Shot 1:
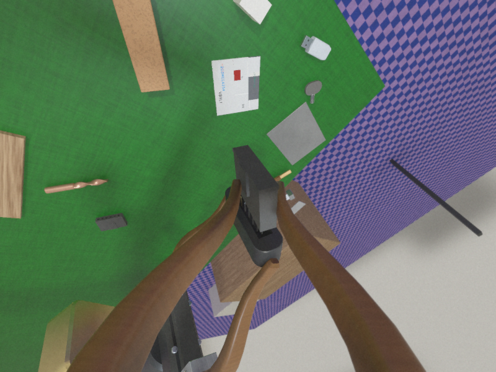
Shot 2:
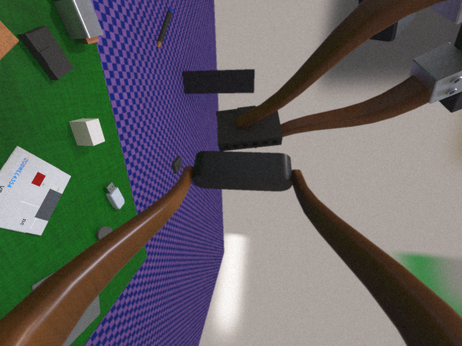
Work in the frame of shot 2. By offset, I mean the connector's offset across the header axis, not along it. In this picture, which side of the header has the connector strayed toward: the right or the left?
It has strayed toward the right.
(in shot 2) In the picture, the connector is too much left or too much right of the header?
Too much right
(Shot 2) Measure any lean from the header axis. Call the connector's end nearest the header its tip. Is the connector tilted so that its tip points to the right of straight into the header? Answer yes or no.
yes
